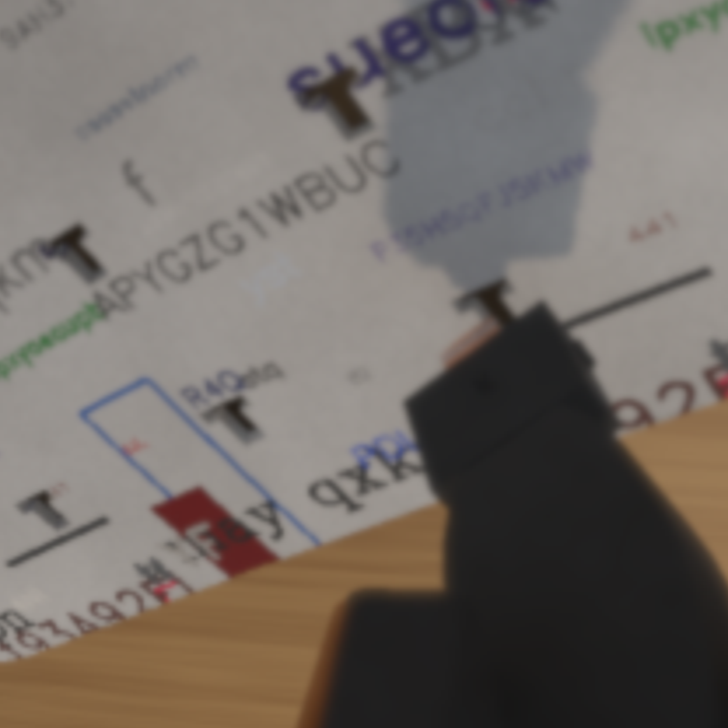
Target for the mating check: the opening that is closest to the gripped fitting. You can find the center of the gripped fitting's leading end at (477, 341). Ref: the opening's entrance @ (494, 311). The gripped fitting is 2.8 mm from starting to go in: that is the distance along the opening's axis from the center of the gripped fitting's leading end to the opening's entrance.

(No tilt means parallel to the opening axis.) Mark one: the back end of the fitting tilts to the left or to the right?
right
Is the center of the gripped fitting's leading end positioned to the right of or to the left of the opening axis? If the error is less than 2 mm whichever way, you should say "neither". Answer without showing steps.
neither
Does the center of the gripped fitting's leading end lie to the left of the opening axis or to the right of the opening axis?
left
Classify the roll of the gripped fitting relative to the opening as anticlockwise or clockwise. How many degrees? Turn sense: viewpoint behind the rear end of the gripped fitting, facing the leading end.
anticlockwise, 2°
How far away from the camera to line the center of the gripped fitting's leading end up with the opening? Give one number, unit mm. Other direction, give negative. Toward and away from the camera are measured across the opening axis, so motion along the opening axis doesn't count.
-1.0
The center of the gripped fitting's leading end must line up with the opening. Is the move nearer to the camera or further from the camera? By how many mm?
nearer, 1.0 mm
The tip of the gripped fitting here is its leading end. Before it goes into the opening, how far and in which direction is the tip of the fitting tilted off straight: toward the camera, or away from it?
14° away from the camera
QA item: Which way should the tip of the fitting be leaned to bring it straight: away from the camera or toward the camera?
The tip should be leaned 14° toward the camera.
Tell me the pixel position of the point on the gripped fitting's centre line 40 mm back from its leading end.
(627, 681)
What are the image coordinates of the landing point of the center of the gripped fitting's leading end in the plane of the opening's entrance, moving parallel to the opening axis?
(480, 318)
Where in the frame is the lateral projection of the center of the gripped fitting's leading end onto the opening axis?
(491, 334)
